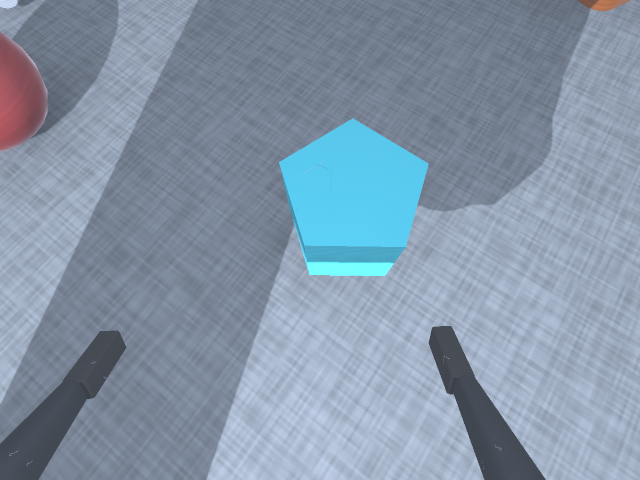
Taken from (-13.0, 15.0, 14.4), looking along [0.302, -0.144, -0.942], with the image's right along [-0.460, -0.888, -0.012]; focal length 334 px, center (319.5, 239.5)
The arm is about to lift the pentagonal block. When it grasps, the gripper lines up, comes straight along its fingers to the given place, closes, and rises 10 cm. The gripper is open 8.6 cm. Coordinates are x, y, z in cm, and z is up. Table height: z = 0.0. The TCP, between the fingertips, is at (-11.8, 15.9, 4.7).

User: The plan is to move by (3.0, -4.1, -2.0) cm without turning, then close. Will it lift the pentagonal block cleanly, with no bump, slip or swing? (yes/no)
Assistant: yes

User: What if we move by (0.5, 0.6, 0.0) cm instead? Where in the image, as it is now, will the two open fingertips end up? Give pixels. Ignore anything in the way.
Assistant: (100, 332) and (403, 328)
